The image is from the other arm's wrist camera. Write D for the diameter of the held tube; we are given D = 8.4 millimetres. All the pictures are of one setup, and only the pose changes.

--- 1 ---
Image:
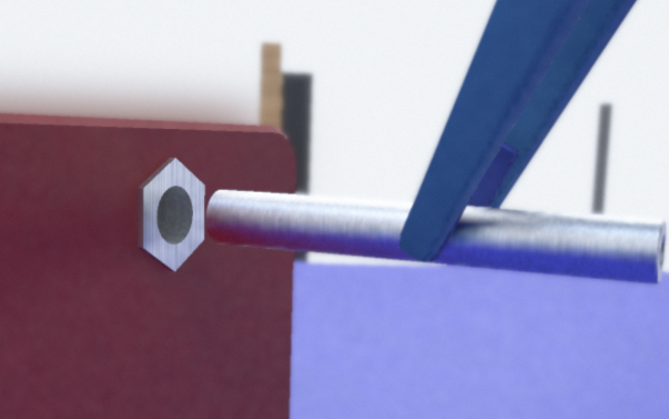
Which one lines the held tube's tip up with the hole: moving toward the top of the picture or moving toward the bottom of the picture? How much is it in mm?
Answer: 0 mm
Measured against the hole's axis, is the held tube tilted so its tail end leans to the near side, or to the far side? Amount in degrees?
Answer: 2° to the far side
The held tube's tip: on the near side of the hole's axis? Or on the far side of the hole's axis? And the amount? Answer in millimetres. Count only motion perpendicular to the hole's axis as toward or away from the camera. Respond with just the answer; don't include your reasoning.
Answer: 2 mm to the far side
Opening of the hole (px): (175, 215)
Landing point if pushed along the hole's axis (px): (181, 213)
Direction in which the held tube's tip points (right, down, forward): [-0.91, -0.10, 0.41]
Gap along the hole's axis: 7 mm

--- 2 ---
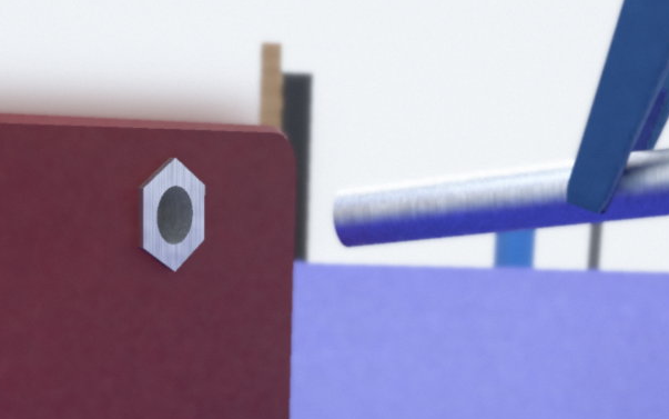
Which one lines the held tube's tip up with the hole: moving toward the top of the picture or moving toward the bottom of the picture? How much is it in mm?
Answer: 2 mm down
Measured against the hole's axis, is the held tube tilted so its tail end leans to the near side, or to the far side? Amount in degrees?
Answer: 1° to the far side
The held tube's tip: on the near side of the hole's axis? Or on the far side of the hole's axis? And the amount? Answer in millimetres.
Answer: 1 mm to the far side
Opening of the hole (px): (175, 215)
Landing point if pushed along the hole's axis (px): (179, 205)
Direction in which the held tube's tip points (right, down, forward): [-0.90, 0.07, 0.43]
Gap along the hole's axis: 30 mm
